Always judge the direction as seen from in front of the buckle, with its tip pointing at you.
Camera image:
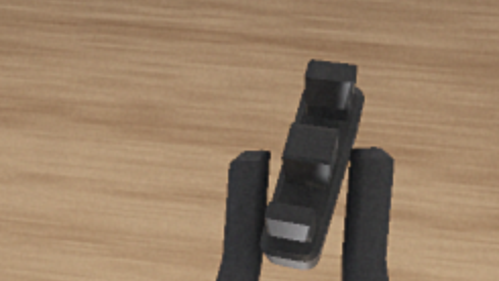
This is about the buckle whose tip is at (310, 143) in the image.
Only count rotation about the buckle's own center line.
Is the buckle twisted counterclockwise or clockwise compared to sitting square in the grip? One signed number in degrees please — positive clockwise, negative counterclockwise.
+11

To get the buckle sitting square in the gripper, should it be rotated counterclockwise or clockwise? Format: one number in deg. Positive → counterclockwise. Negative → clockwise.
+11
